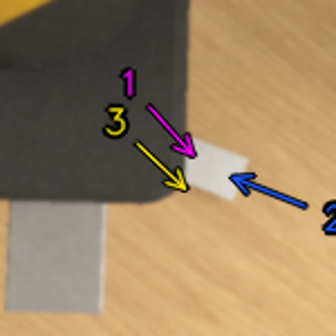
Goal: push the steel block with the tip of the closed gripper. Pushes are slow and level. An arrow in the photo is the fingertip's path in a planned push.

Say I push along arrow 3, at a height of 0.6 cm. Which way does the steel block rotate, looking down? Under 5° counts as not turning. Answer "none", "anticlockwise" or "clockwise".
anticlockwise
